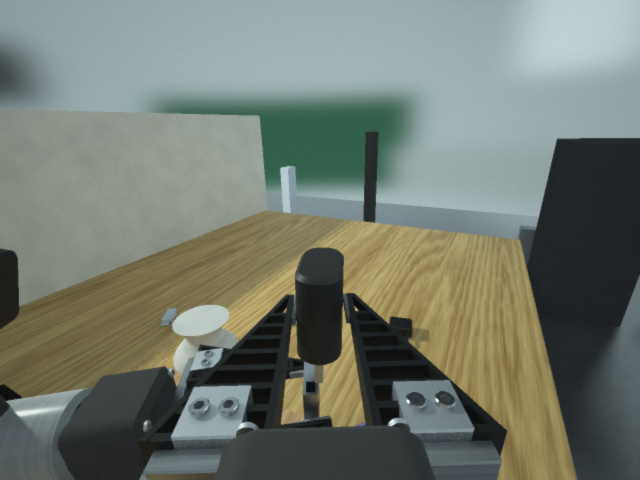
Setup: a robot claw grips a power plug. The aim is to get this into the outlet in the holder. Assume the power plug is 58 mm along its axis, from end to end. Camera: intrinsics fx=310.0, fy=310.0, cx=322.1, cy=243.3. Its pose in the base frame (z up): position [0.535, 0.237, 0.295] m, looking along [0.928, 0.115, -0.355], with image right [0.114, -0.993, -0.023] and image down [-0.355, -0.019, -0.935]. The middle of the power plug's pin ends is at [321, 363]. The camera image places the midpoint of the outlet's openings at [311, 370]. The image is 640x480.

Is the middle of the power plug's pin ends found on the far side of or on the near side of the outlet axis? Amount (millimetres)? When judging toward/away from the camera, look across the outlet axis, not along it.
near side, 0.9 mm

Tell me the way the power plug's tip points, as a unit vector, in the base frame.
[-0.03, 0.02, -1.00]

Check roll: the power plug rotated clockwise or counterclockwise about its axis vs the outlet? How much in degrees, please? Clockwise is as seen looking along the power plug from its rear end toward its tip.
clockwise, 5°

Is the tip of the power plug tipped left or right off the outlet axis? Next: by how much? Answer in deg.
left, 1°

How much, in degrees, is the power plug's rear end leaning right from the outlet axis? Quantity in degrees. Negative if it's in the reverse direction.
1

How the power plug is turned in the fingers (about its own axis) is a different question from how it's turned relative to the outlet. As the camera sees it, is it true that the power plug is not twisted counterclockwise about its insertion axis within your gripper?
Yes

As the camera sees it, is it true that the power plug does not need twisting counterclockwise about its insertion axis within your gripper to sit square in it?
No

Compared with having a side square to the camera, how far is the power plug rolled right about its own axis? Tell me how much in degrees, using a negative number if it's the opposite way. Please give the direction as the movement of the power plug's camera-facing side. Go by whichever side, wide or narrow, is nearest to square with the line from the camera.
-5

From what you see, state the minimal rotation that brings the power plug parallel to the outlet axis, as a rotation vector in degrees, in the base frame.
[-1, -2, 0]
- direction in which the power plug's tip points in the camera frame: [0.00, 0.95, 0.33]
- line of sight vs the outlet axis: 47°

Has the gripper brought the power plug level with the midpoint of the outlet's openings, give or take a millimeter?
no
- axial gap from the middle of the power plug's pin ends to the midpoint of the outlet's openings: 5.2 mm
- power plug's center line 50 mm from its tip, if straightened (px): [319, 278]
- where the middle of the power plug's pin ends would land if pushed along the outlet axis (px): [321, 371]
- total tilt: 2°
